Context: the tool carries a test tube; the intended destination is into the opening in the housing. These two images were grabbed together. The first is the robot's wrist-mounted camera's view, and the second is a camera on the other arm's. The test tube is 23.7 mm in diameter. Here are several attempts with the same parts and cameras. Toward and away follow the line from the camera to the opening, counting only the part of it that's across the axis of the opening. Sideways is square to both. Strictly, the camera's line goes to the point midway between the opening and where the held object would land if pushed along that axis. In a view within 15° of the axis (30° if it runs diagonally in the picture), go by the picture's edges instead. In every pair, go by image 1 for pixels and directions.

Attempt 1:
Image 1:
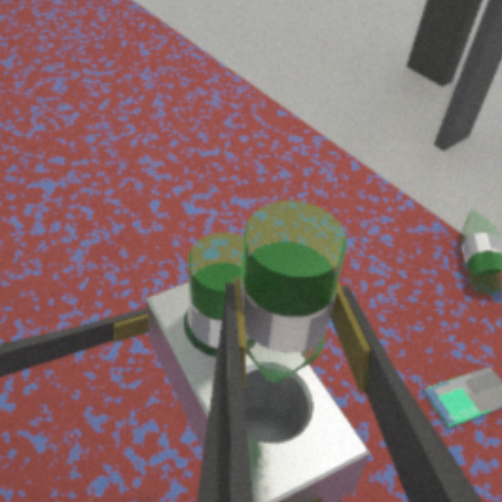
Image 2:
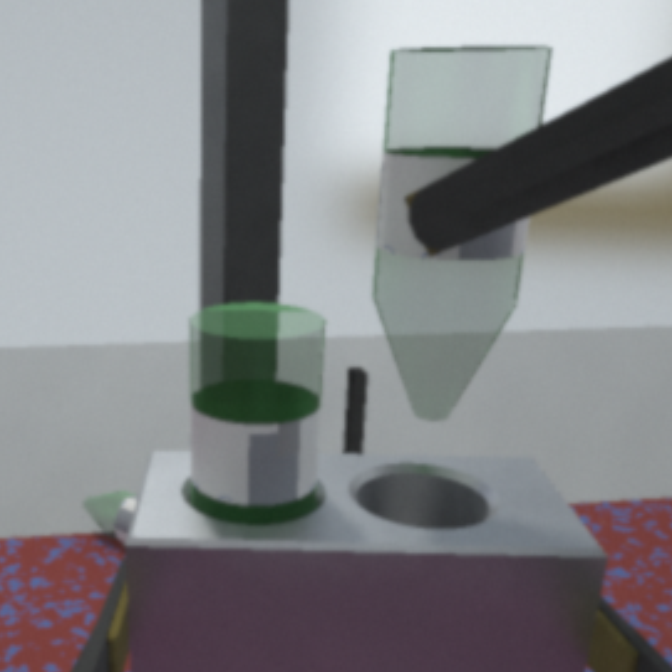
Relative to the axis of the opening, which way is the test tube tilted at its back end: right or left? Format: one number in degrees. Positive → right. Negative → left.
0

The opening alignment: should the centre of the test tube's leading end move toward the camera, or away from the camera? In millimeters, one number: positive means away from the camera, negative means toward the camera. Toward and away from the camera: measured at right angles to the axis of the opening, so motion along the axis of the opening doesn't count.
0.0

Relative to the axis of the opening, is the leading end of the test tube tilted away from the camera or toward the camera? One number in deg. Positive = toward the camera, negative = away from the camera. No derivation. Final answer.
0
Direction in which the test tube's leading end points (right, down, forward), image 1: [0.01, 0.75, 0.66]

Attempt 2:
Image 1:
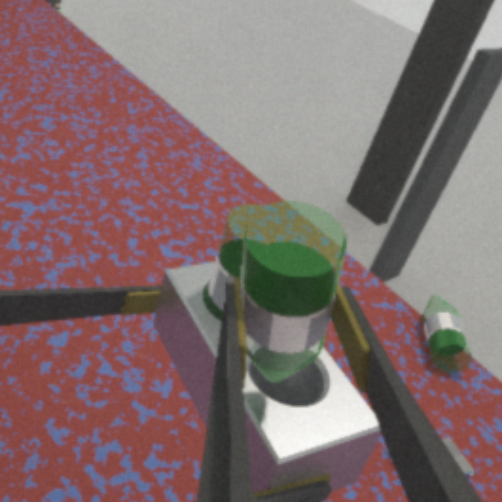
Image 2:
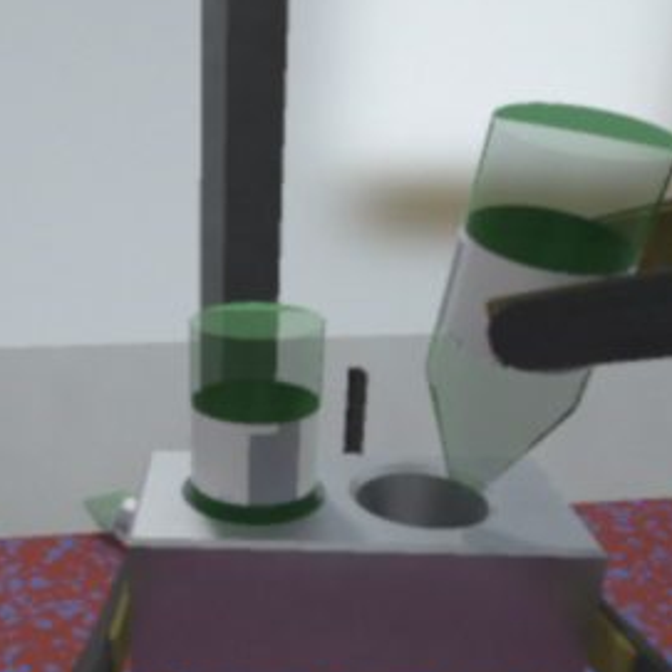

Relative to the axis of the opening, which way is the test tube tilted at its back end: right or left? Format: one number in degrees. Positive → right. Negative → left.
-6

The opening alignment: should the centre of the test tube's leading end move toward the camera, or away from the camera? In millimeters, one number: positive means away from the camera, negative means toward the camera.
10.8

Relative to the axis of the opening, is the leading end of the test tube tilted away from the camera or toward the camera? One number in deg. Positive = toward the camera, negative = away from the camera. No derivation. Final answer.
-14
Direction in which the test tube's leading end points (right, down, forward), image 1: [0.01, 0.75, 0.66]

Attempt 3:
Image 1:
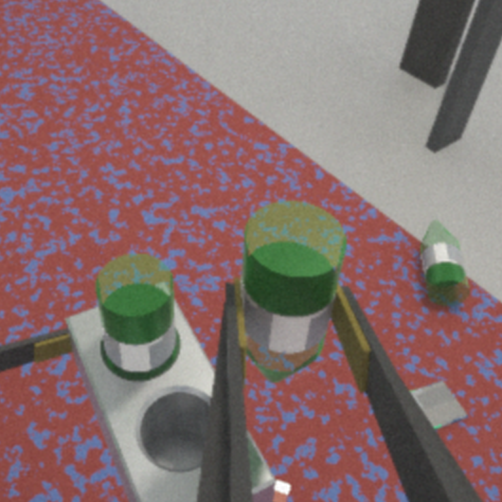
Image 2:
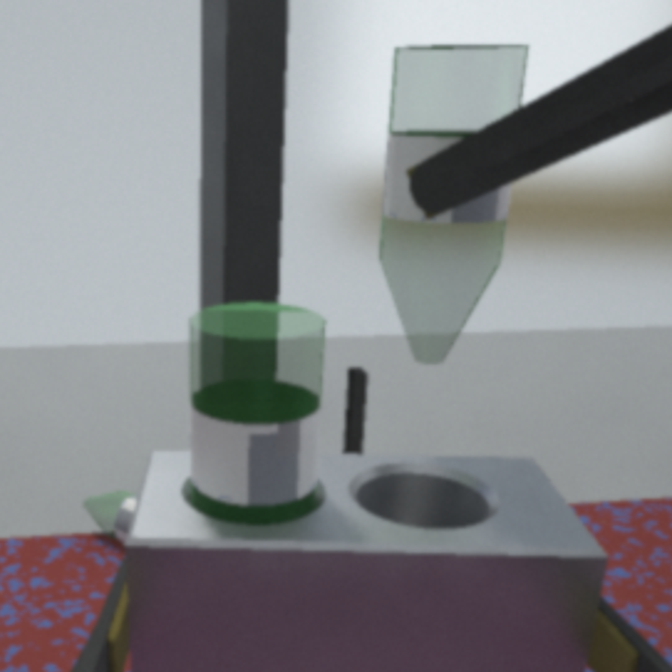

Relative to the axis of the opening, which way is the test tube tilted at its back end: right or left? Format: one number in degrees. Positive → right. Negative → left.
0

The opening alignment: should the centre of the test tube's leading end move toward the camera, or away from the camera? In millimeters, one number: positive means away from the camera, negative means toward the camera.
-10.6

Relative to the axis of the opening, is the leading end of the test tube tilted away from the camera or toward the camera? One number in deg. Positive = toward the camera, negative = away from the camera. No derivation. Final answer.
0
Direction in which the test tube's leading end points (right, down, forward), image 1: [0.01, 0.75, 0.66]
